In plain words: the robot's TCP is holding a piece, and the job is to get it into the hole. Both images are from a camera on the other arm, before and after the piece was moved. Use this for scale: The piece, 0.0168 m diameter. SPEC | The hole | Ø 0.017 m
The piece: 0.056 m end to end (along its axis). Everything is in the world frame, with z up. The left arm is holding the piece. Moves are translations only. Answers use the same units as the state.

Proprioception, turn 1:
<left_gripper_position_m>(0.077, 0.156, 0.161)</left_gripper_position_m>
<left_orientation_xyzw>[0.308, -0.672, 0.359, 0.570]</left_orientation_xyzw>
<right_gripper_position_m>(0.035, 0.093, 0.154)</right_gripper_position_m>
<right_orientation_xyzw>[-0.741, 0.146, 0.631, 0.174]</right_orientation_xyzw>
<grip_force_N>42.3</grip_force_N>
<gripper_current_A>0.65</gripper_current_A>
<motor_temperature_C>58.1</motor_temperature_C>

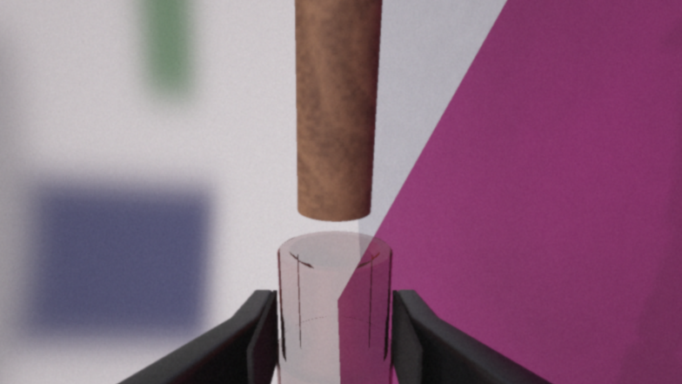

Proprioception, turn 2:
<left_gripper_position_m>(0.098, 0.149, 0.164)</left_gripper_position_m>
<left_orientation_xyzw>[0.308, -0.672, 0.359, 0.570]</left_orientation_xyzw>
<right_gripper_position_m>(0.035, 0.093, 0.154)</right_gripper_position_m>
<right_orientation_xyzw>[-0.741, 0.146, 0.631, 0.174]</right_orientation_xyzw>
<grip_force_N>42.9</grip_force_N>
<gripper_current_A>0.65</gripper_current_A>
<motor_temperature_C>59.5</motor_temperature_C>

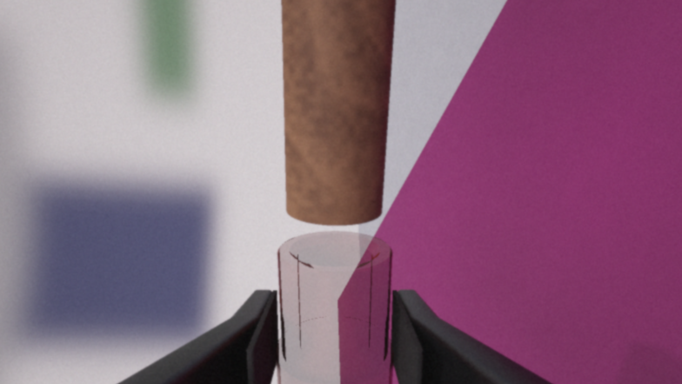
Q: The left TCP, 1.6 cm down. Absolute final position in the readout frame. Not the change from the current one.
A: (0.098, 0.149, 0.148)
